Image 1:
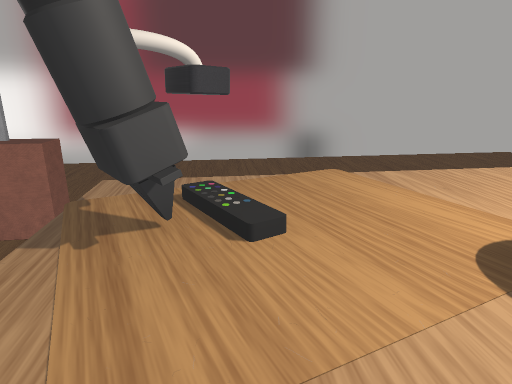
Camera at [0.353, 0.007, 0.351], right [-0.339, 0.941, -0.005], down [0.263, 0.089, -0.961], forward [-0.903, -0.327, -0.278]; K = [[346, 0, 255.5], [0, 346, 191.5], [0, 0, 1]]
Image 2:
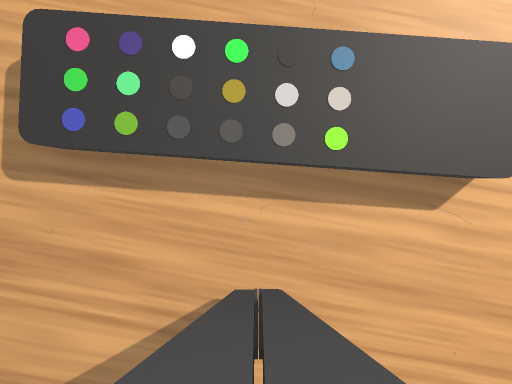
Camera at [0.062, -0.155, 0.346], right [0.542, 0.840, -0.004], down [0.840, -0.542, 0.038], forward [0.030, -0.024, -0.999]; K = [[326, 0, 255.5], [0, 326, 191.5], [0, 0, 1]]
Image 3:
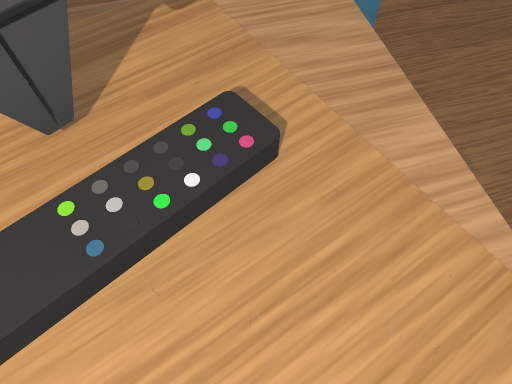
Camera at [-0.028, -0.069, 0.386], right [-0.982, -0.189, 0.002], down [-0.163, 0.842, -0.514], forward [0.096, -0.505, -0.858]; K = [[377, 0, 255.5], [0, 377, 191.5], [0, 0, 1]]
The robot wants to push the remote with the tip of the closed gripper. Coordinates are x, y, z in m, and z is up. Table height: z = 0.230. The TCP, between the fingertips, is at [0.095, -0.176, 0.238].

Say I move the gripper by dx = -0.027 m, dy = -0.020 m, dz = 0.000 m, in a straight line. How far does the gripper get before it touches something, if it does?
All the way

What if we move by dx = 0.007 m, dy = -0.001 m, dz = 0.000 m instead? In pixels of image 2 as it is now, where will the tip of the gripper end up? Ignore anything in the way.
[265, 313]
